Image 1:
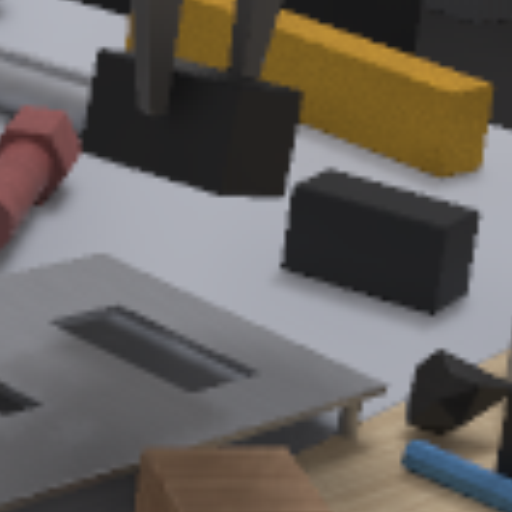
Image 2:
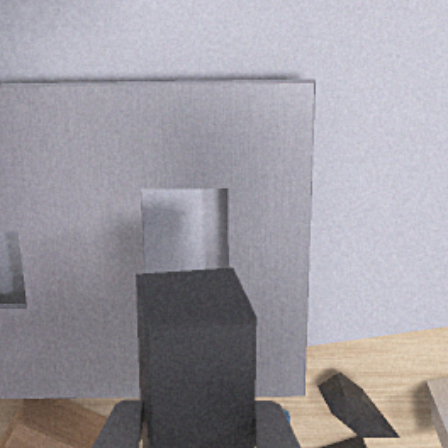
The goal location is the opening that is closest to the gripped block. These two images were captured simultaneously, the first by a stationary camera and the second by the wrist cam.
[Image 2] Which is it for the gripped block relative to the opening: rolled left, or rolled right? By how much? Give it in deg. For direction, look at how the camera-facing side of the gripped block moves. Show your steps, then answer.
Across its leading end, its midline runs from (142, 367) to (228, 359)
Matched to the opening, that would run from (142, 367) to (228, 358)
So it's rolled about 1° right
So: 1 degree right

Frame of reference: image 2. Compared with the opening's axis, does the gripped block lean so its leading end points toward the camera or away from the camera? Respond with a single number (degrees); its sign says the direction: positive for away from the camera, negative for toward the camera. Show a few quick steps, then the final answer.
Leading end at (185, 363)
20 mm back along its center line: (198, 413)
If it were straight, that would be at (181, 421)
The difference has a component of 7.8 px toward the camera
At about 4.0 px/mm, that's 7.8 / 4.0 = 2.0 mm
Its back end leans asin(2.0 / 20) = 6° that way, so its leading end points away from the camera
So: 6

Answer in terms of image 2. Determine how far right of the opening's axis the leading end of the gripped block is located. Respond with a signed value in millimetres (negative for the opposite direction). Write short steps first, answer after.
Leading end at (185, 363), opening at (186, 269)
Gap along the axis ≈ 43.3 mm
Pushed straight in, it lands at (191, 271)
Its miss has a component of 5.4 px right
Scale that way ≈ 3.58 px/mm
Offset = 5.4 / 3.58 = 1.5 mm
So: 1.5

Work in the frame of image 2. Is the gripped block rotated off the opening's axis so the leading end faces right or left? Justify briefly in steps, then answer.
Leading end at (185, 363)
20 mm back along its center line: (198, 413)
If it were straight, that would be at (181, 421)
The difference has a component of 16.2 px right
At about 4.92 px/mm, that's 16.2 / 4.92 = 3.3 mm
Its back end leans asin(3.3 / 20) = 9° that way, so its leading end points left
So: left
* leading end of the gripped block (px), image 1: (180, 175)
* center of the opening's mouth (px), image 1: (152, 347)
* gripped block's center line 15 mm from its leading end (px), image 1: (191, 112)
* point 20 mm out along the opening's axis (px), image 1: (162, 269)
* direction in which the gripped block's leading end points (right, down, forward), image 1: [-0.17, 0.98, 0.12]
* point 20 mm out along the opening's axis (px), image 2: (183, 306)
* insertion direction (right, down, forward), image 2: [0.01, -0.37, 0.93]
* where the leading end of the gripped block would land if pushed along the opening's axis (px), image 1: (158, 347)
